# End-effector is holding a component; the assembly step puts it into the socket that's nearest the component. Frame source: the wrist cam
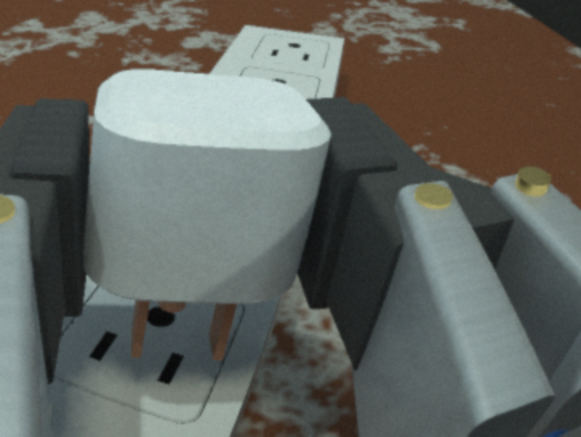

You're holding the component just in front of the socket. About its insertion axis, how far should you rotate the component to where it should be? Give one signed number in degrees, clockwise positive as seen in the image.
+23°

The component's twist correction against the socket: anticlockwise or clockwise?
The twist correction is clockwise.

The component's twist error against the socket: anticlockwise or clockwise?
The twist error is anticlockwise.

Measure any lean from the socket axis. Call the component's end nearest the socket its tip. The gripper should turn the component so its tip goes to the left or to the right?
So the tip goes to the right.

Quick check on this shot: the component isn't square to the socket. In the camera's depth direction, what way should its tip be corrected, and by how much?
Away from the camera, 8°

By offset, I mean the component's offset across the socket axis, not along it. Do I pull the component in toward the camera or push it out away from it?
Push it out away from the camera, 3.6 mm.

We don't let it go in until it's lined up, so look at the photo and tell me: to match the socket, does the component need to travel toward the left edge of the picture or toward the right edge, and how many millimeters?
Toward the left edge, 4.2 mm

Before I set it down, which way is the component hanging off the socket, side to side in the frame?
Right
